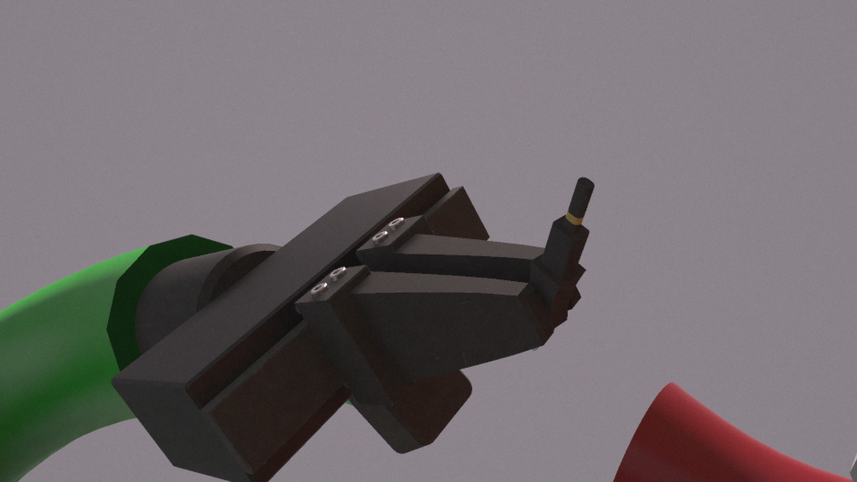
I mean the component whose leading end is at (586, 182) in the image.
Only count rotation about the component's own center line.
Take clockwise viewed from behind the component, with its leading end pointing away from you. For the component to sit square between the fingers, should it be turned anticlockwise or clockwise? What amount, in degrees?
Clockwise, 15°
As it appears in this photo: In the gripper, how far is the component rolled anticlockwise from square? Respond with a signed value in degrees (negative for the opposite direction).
-15
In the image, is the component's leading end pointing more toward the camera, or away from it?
Toward
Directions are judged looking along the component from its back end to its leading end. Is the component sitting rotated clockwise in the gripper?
No
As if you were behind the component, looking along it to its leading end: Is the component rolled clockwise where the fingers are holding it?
No
